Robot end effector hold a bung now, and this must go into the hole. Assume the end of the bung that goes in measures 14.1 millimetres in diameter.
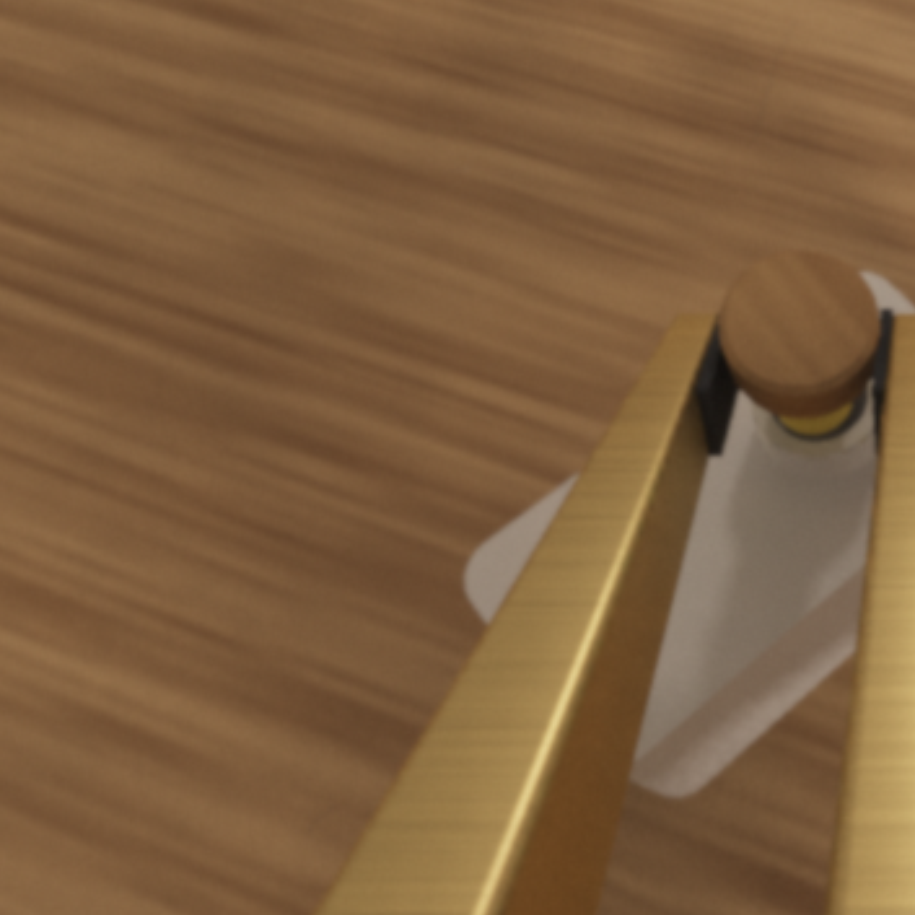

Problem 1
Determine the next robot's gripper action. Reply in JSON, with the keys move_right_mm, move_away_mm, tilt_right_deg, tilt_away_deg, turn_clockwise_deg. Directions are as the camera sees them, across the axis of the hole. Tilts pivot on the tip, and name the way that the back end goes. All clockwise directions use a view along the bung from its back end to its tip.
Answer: {"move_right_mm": 0.9, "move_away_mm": 0.4, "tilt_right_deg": -2, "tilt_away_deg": 7, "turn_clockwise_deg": 0}

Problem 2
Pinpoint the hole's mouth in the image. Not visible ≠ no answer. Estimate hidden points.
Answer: (818, 395)

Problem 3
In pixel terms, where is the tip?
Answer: (813, 396)

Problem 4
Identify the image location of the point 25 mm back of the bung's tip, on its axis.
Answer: (801, 331)

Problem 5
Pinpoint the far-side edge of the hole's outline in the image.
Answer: (806, 353)

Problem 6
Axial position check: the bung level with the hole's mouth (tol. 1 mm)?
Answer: yes

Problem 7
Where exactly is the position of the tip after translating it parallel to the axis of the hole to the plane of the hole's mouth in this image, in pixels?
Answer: (813, 399)

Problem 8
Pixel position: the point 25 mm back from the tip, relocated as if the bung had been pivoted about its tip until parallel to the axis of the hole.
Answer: (788, 313)
